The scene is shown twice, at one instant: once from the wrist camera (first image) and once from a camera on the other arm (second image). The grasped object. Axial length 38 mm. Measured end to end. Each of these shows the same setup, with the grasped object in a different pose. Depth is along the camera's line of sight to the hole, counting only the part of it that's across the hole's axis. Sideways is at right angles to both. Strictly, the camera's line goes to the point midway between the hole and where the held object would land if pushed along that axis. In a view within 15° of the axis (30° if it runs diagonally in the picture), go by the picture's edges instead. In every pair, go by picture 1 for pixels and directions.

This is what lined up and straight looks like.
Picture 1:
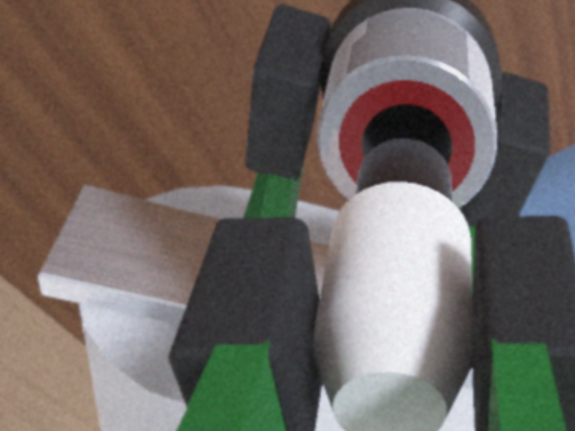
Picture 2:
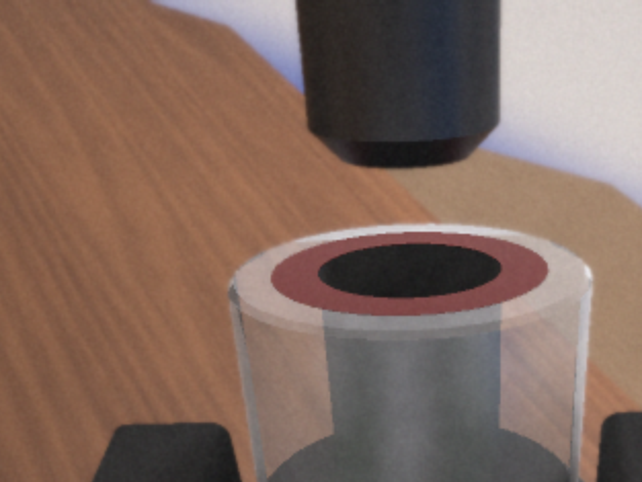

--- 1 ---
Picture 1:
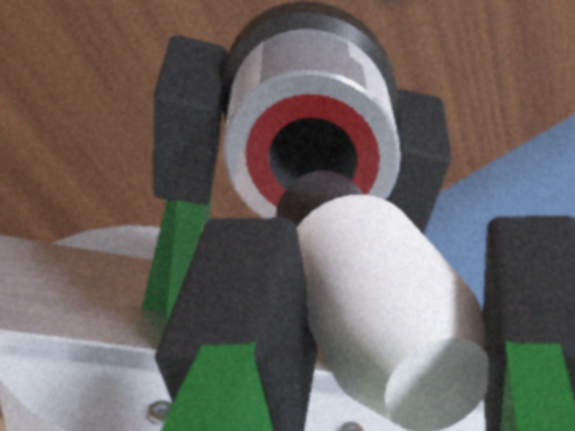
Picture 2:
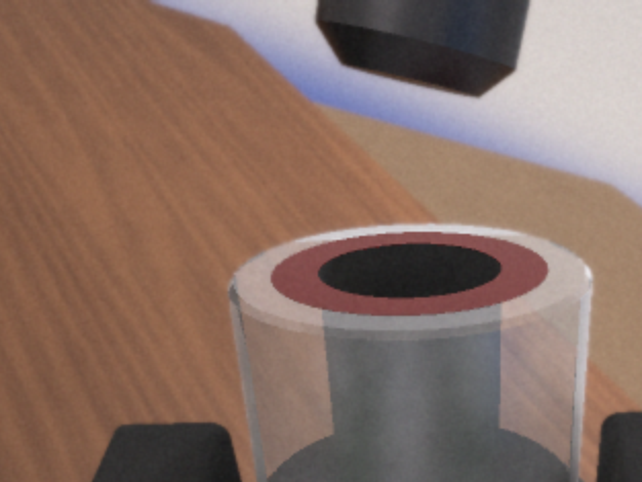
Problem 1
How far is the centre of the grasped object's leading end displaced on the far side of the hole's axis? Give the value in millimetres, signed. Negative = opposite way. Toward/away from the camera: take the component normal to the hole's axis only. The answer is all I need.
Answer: +1.4
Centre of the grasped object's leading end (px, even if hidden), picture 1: (317, 210)

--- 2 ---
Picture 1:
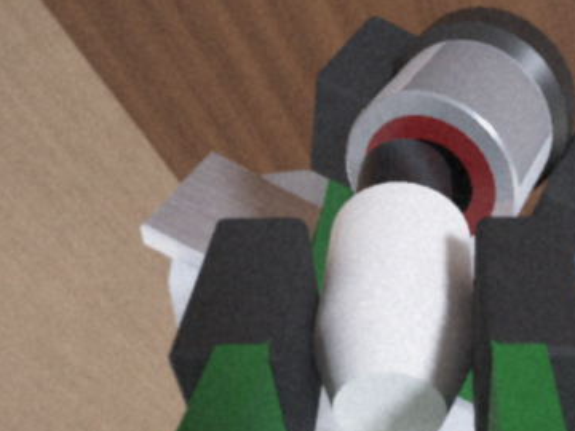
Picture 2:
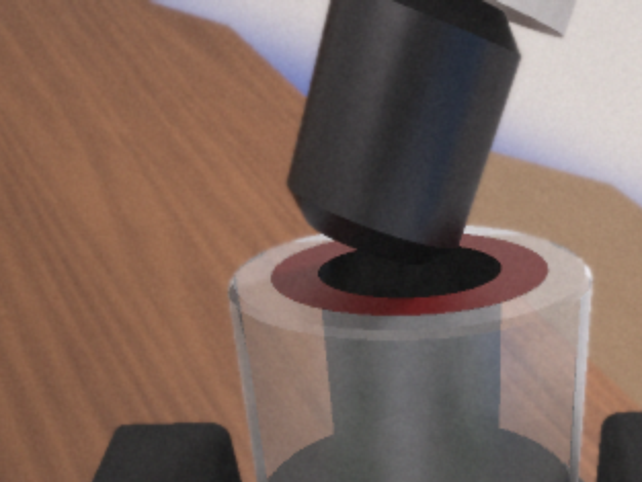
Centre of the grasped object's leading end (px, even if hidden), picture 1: (405, 174)

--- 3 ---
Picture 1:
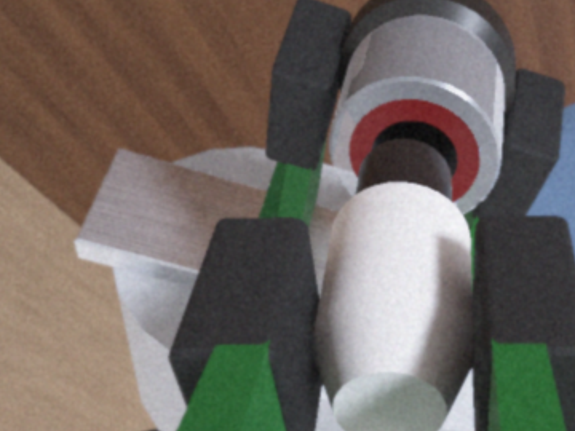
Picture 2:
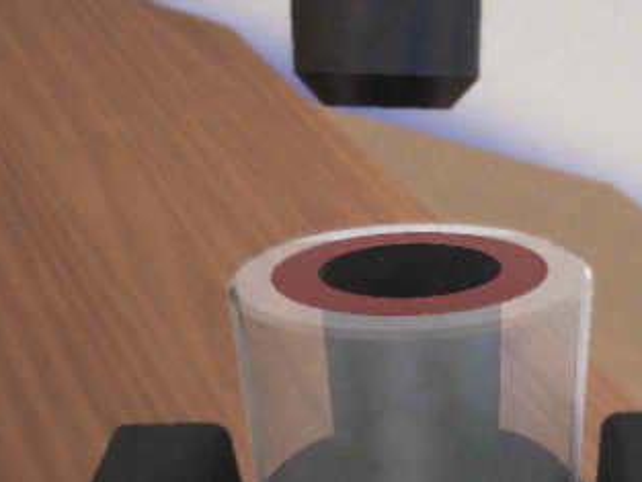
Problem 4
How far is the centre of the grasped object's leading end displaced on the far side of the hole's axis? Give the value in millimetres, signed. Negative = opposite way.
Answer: -3.8
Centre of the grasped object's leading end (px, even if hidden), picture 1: (405, 174)

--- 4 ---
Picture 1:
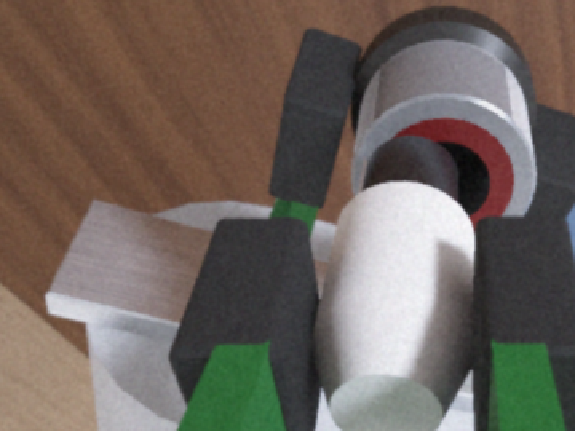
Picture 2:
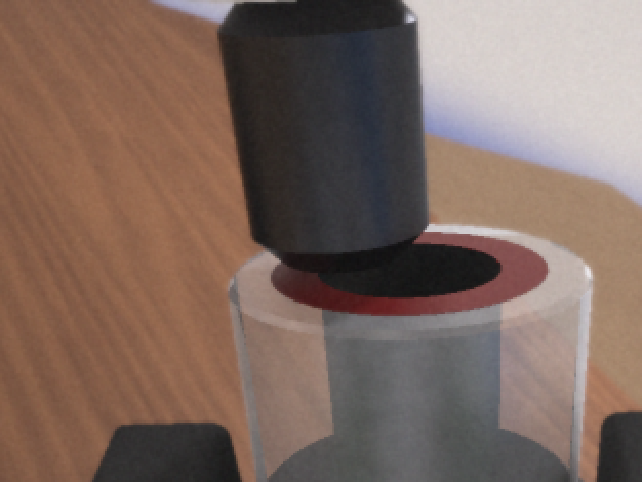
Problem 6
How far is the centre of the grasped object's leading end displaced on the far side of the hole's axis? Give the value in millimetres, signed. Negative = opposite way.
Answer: -2.1
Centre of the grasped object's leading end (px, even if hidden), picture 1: (412, 171)
